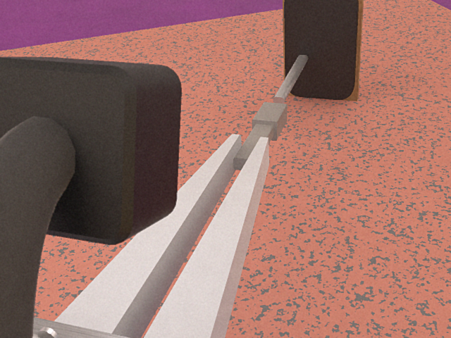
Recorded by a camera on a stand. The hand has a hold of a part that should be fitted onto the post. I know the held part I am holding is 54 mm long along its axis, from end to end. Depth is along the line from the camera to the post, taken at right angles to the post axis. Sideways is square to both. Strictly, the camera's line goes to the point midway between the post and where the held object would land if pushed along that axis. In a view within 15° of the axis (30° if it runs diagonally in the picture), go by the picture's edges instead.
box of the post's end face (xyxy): [272, 96, 284, 104]
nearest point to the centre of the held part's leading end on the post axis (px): [267, 120]
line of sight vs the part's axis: 25°
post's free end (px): [278, 100]
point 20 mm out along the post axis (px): [268, 119]
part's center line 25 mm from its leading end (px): [262, 133]
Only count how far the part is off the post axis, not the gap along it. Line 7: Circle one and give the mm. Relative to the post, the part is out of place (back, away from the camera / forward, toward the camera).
Forward, toward the camera, 6 mm
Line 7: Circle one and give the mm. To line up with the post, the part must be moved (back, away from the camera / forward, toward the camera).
Back, away from the camera, 6 mm
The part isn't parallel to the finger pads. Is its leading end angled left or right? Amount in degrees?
2° left
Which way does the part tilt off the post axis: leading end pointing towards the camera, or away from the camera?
away
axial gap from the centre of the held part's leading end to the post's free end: 22 mm
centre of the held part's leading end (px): [275, 111]
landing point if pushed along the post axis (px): [286, 92]
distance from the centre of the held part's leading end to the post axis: 6 mm
